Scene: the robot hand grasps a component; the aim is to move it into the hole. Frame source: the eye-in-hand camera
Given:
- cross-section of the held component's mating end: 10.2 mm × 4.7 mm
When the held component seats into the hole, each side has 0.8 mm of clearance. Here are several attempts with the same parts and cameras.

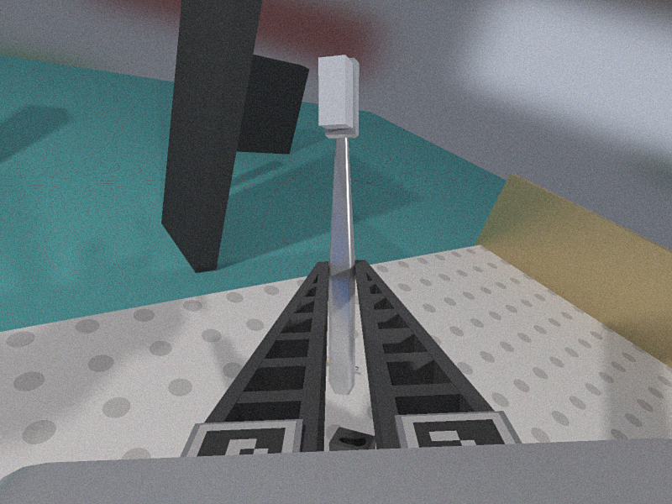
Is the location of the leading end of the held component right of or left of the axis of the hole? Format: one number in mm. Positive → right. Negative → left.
-4

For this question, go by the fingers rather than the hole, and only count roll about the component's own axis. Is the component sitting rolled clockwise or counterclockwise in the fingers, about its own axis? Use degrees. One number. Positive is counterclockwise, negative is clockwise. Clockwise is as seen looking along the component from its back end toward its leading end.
-17

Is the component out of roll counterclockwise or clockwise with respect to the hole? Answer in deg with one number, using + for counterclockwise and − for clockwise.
5

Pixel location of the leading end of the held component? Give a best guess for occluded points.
[341, 392]

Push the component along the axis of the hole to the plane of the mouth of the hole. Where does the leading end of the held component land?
[343, 444]

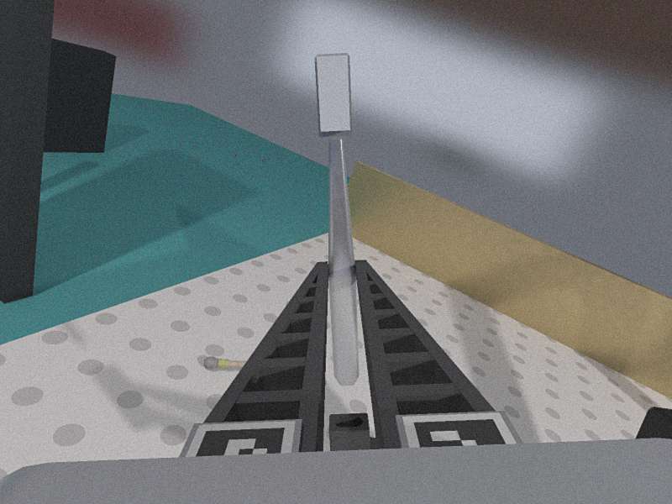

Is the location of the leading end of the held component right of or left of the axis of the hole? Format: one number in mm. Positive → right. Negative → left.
0

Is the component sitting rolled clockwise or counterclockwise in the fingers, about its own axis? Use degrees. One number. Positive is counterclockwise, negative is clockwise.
0

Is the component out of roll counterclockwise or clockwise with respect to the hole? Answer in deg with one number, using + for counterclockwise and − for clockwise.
0

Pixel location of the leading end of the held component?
[347, 383]

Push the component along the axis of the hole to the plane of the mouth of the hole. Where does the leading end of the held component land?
[348, 421]

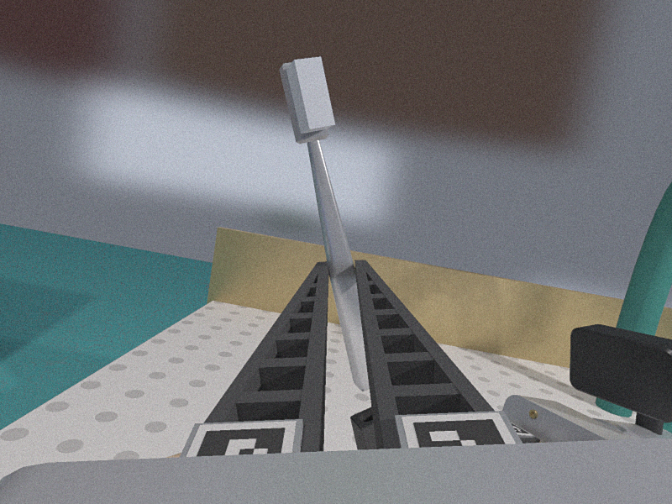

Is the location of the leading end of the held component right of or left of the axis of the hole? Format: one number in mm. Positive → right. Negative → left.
0

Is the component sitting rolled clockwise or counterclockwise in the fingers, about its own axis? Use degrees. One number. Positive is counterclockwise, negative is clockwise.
23

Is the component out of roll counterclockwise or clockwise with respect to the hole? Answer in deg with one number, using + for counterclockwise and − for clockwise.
0

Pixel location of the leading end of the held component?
[367, 387]

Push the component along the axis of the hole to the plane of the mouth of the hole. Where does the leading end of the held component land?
[373, 414]

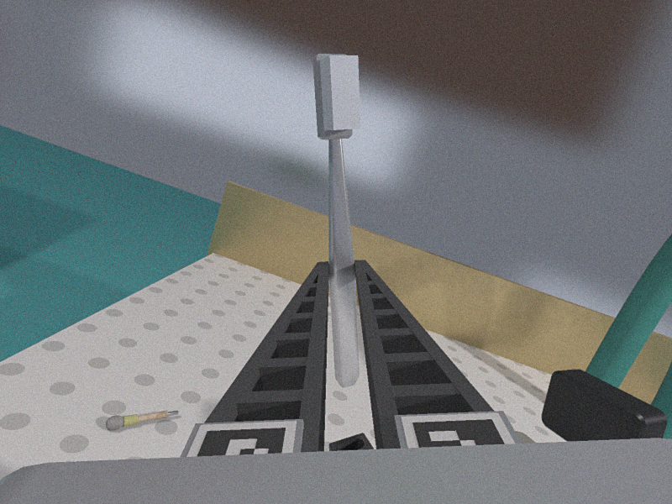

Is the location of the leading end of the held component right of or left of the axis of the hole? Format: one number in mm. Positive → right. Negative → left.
0

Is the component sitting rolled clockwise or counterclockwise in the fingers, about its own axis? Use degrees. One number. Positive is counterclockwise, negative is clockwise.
21

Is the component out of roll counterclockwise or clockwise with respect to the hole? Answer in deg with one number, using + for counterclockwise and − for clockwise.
0

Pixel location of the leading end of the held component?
[347, 384]

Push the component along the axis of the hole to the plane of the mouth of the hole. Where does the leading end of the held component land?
[351, 445]

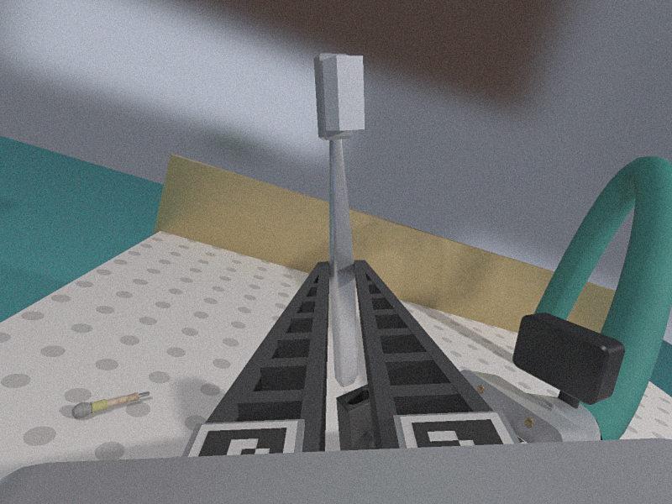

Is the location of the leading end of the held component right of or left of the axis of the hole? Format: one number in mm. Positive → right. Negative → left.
-4

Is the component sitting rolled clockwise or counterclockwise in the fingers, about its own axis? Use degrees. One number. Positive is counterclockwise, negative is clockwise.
28

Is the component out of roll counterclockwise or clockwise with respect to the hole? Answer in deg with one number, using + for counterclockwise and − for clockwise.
0

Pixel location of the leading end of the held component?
[347, 383]

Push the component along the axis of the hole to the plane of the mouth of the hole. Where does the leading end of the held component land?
[348, 408]

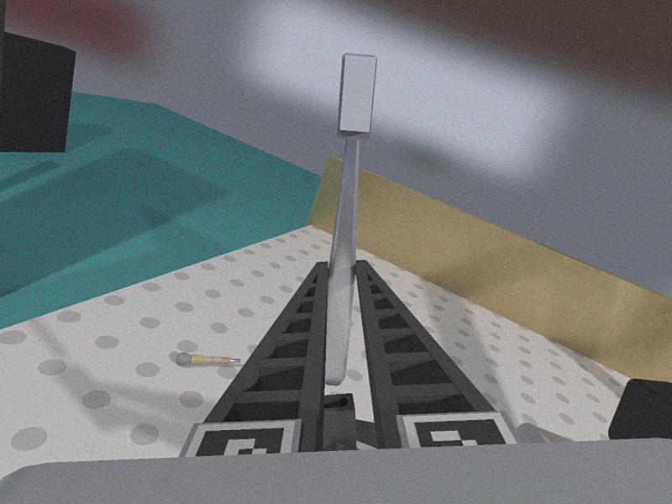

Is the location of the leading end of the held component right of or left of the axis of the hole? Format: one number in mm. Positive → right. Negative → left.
0

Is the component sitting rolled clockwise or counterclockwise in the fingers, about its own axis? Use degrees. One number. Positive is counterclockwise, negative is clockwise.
-1

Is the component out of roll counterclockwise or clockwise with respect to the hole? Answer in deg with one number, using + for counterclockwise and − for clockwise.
-5

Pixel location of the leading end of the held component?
[332, 383]

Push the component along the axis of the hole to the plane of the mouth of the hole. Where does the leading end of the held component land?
[333, 395]

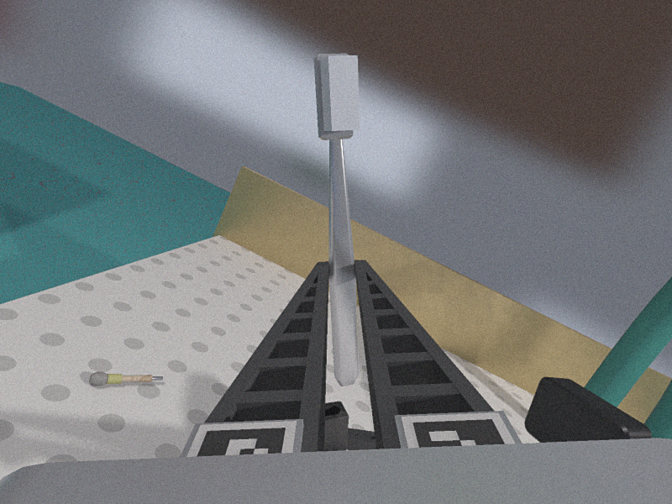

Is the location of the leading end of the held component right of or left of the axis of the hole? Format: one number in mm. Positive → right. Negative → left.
8

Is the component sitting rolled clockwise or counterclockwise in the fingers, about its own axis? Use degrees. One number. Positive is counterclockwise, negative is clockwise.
17

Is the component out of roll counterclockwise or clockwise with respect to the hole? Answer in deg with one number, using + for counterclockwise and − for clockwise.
-1

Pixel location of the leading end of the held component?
[347, 383]

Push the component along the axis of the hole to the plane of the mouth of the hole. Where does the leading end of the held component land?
[344, 414]

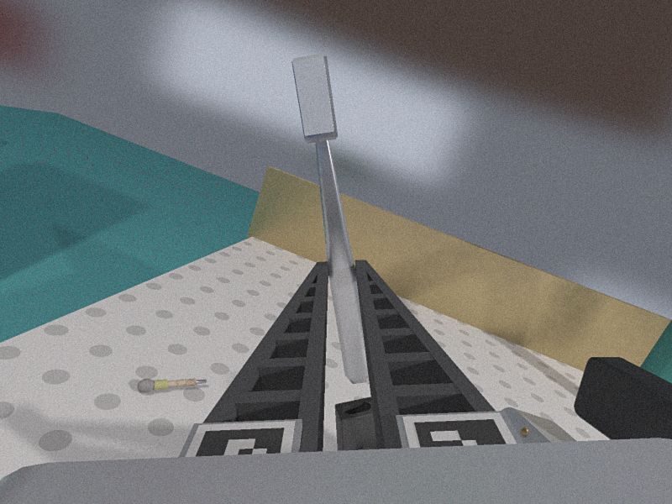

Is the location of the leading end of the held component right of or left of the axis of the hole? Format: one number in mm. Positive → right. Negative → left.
1

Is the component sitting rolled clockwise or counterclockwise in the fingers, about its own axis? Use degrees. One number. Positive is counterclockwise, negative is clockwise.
0

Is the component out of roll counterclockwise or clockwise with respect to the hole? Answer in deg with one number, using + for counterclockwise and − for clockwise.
-14

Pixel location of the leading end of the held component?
[358, 381]

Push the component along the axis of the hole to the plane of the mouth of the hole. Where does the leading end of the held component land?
[359, 405]
